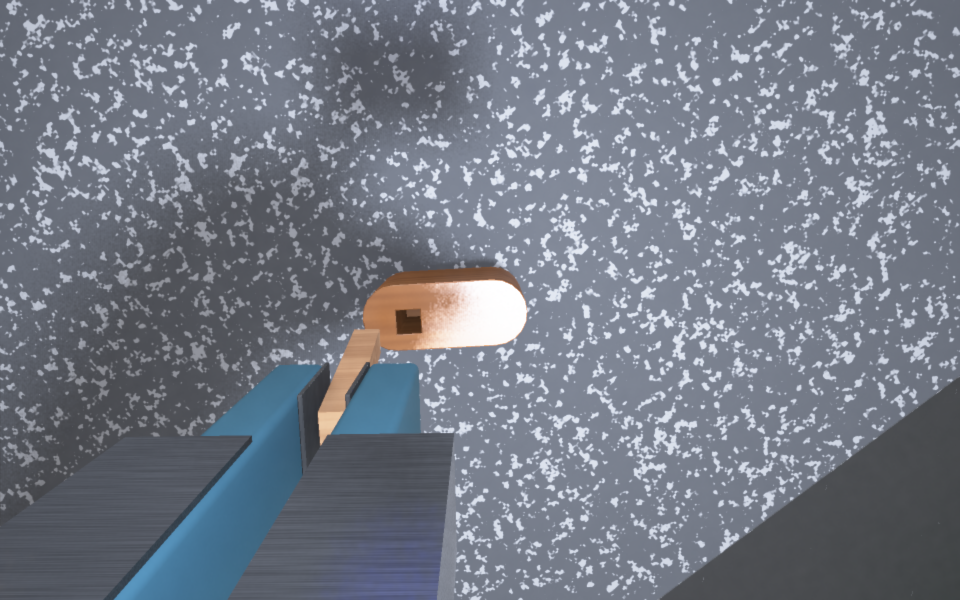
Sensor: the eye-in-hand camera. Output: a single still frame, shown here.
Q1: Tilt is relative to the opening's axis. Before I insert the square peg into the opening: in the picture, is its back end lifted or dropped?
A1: Dropped

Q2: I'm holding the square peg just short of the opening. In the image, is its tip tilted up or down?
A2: Up

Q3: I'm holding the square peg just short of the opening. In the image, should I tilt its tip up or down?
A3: Down

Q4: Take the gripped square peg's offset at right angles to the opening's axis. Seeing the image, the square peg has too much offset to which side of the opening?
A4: The left

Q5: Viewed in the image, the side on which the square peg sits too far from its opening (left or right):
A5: Left

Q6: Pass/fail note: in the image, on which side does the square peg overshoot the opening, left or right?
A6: Left

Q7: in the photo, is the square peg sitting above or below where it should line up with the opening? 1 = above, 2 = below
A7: 2

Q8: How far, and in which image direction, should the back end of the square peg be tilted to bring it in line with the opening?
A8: 3.6° to the left
